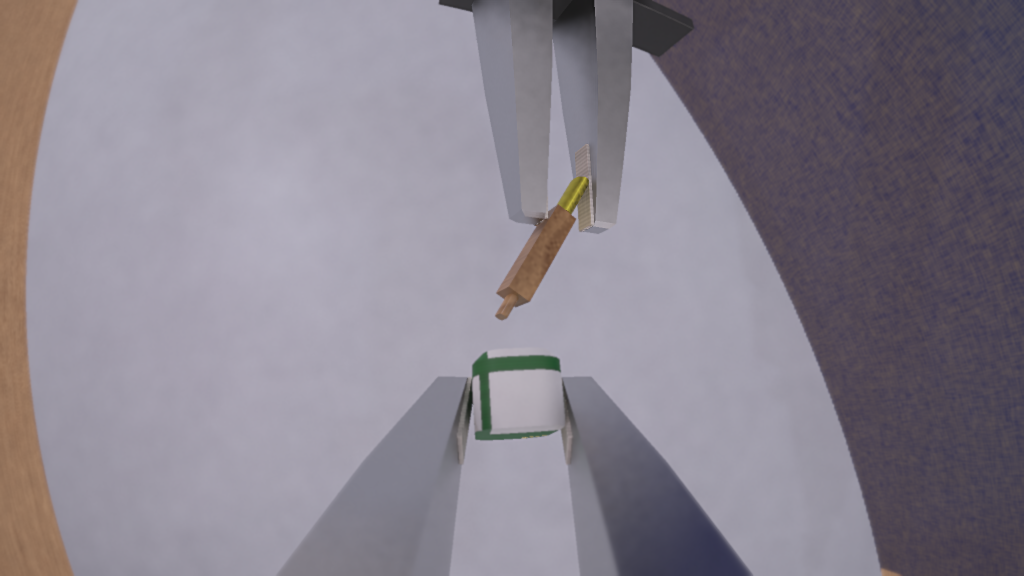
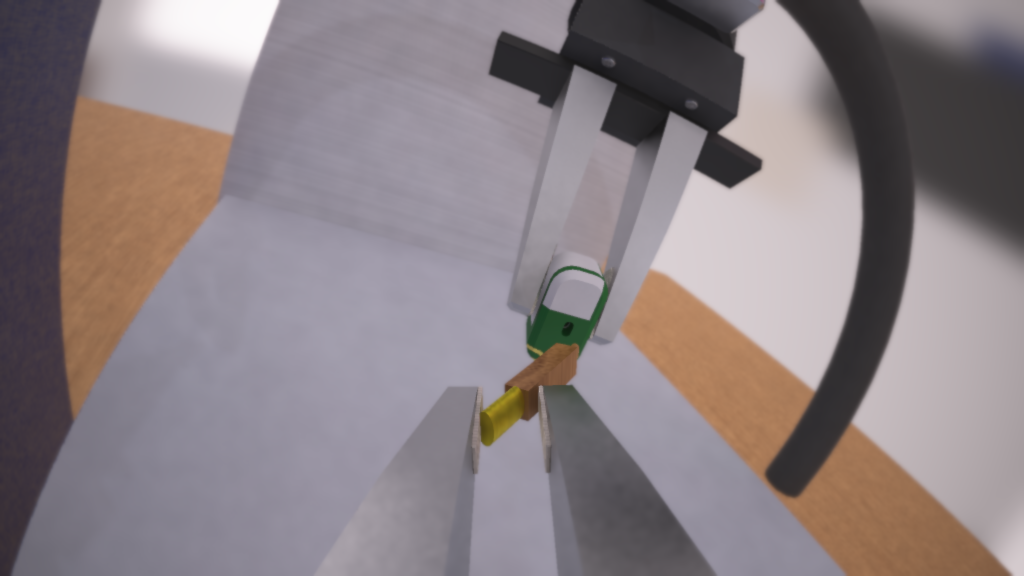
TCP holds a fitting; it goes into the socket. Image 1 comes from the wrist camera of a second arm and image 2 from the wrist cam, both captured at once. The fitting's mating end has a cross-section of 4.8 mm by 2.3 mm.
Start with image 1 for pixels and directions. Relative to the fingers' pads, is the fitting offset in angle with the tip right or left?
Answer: Left
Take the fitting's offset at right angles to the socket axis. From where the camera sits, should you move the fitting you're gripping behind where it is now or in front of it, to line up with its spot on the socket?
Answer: Behind
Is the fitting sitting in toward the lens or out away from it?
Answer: in
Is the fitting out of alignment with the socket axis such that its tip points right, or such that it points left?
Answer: Left
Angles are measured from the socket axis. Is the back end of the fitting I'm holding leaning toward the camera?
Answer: No.
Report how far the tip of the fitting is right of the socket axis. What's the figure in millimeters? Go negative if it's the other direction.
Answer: -1.0
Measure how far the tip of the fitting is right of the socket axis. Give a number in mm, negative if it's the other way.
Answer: -1.0
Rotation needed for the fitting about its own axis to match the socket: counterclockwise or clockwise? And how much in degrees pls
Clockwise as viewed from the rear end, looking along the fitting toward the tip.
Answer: Clockwise, 22°
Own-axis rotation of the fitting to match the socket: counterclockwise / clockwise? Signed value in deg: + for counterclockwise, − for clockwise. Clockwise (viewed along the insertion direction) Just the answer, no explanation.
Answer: -22
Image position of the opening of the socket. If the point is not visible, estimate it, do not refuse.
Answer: (508, 366)
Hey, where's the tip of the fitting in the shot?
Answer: (500, 317)
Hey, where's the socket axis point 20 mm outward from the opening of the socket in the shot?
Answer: (503, 287)
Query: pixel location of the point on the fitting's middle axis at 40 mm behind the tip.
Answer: (570, 198)
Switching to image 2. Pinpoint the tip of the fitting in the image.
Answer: (575, 350)
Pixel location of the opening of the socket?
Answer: (567, 329)
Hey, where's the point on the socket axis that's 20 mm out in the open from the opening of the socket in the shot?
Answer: (573, 367)
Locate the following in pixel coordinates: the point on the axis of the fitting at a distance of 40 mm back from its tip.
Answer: (500, 416)
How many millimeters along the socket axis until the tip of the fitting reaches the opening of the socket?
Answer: 12.1 mm
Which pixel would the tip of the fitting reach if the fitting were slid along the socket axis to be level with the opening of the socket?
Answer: (571, 328)
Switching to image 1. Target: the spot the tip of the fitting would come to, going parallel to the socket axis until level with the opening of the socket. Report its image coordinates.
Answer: (503, 366)
